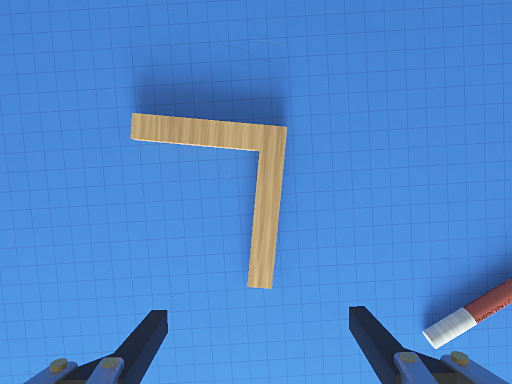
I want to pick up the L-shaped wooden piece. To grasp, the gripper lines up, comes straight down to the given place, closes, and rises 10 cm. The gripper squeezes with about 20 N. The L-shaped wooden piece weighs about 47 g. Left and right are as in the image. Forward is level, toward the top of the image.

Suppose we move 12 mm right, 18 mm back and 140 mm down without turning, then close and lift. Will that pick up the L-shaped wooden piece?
Yes.

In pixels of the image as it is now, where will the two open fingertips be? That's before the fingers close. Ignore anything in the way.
(225, 268) and (316, 266)
